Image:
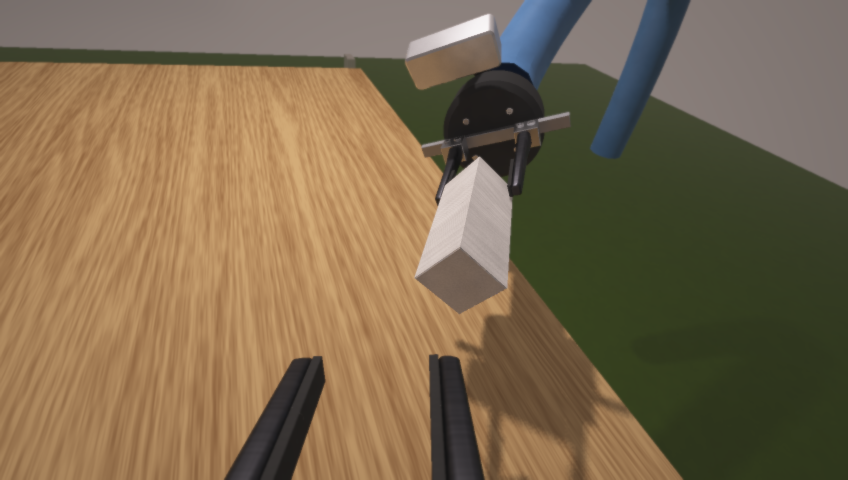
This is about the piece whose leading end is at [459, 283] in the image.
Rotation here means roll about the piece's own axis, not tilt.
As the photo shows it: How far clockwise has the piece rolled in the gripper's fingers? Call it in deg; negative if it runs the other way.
-29

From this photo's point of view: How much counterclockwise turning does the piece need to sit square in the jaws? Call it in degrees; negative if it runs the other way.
-29
